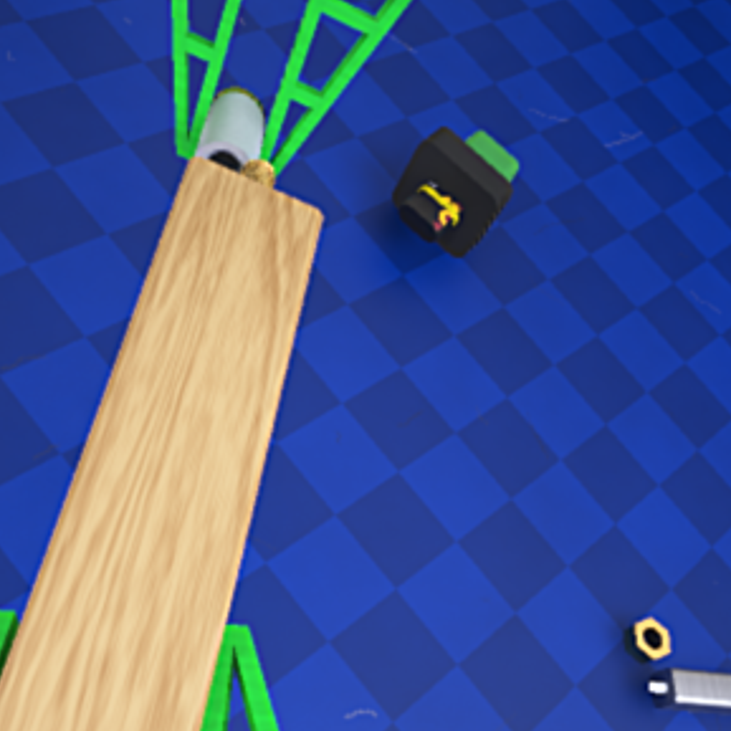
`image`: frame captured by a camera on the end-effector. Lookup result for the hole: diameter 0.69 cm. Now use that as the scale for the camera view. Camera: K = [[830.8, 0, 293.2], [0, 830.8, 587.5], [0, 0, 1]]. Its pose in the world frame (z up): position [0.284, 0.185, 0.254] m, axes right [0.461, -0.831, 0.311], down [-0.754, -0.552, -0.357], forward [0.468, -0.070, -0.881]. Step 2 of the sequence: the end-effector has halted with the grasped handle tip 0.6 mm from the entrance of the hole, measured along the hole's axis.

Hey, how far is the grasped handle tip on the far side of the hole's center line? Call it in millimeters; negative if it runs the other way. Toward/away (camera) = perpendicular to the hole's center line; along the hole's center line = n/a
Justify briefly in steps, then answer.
Tip at (258, 175), hole at (223, 174)
Gap along the axis ≈ 0.6 mm
Pushed straight in, it lands at (258, 173)
Its miss has a component of 11.1 px closer to the camera
Scale that way ≈ 5.93 px/mm
Offset = 11.1 / 5.93 = 1.9 mm
So: -1.9
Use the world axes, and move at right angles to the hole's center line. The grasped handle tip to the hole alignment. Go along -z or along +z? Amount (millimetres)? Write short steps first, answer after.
Move right ≈ -5.7 mm, along [0.36, -0.93, 0.08]
Move farther from the camera ≈ 1.9 mm, along [-0.23, -0.17, -0.96]
z: -5.7 × 0.08 + 1.9 × -0.96 = -2.3 mm
So: 2.3 mm -z
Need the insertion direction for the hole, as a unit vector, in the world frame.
[0.90, 0.33, -0.27]
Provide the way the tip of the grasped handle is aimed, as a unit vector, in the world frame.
[0.94, 0.29, -0.18]
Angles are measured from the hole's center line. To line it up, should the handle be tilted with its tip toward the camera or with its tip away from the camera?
Tilt it 5° with its tip away from the camera.
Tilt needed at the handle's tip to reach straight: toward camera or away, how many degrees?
Away, 5°
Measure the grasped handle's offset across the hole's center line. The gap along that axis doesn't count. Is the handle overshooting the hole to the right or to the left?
right
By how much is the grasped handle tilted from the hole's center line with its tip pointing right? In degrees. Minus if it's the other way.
3
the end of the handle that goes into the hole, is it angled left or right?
right
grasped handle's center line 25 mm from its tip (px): (232, 261)
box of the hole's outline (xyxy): [203, 153, 243, 195]
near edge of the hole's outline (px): (227, 154)
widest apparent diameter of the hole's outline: 43 px
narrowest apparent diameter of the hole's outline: 39 px
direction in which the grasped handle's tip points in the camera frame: [0.13, -0.80, 0.58]
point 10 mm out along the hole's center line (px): (216, 202)
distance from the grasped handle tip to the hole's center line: 6.0 mm
